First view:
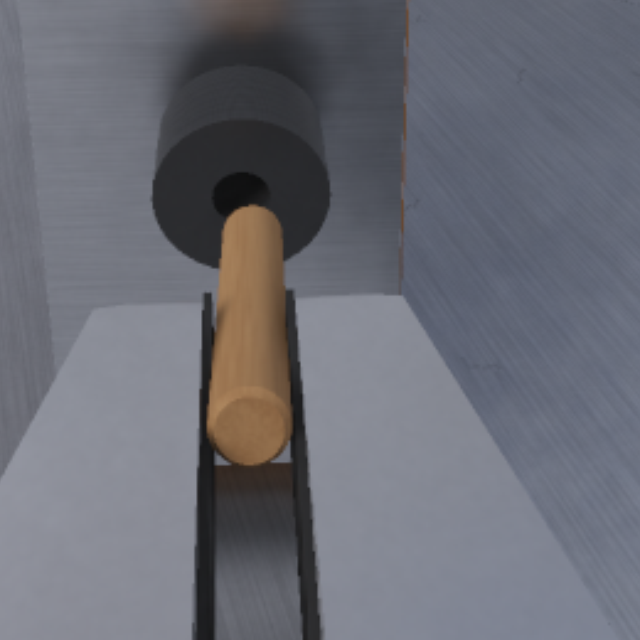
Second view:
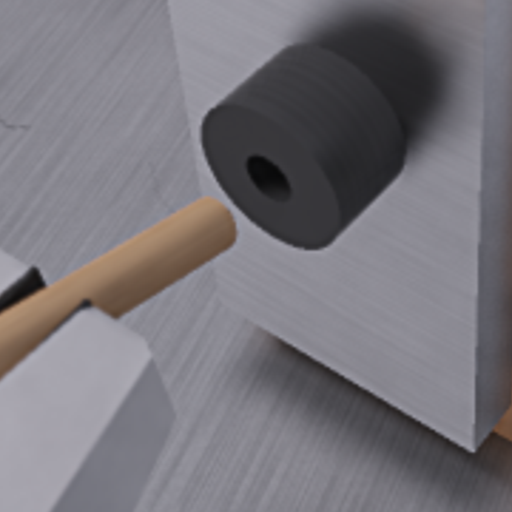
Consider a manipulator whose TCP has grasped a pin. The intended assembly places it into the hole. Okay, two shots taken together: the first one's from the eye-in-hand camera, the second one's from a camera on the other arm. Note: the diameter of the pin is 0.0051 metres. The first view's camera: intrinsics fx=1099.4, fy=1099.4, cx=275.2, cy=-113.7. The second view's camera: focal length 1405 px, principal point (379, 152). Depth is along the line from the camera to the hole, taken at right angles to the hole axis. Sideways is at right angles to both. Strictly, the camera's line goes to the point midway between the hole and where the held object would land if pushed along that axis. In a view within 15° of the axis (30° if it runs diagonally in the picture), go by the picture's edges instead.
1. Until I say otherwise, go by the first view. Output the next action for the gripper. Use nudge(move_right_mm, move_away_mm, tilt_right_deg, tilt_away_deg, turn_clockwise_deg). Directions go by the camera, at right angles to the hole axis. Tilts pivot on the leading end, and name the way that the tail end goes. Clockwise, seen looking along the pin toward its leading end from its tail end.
nudge(-0.9, 1.8, 1, 14, 0)
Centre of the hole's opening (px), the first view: (241, 197)
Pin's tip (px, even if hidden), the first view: (252, 232)
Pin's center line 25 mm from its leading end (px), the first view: (250, 386)
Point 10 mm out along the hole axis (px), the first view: (242, 266)
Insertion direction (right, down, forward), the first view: [-0.04, -0.33, 0.94]
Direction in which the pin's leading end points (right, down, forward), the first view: [-0.01, -0.08, 1.00]
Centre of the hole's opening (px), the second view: (268, 179)
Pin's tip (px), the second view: (218, 221)
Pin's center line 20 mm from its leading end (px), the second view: (45, 325)
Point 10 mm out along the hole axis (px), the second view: (196, 245)
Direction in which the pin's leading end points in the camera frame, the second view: [0.60, -0.38, 0.71]
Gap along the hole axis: 7.8 mm
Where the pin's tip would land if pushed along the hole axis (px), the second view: (275, 169)
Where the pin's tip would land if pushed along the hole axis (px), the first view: (251, 180)
